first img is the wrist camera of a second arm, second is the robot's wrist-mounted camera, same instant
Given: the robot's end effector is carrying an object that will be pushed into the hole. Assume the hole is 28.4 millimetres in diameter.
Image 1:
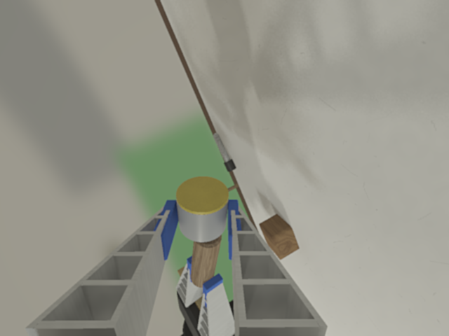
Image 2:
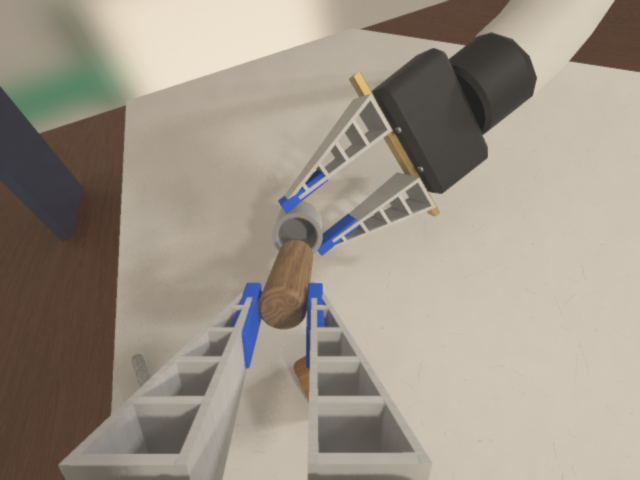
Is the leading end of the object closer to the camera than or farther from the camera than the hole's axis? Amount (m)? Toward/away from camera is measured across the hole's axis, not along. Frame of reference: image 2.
0.0051 m farther
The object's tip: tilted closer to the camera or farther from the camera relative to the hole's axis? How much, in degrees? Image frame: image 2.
4° farther
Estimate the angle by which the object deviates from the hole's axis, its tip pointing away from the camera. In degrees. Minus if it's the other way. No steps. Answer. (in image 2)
4
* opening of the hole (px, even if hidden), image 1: (202, 221)
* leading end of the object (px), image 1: (208, 234)
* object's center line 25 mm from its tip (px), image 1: (205, 251)
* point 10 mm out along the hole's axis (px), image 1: (203, 230)
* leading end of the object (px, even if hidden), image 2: (296, 255)
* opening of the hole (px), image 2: (297, 236)
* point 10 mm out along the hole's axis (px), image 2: (296, 242)
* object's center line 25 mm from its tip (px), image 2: (291, 270)
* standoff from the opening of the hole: 0.0195 m
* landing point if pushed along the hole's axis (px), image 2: (297, 243)
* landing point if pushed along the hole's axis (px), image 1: (208, 219)
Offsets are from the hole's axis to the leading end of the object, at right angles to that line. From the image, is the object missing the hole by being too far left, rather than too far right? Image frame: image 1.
No
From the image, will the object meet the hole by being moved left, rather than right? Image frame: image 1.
Yes
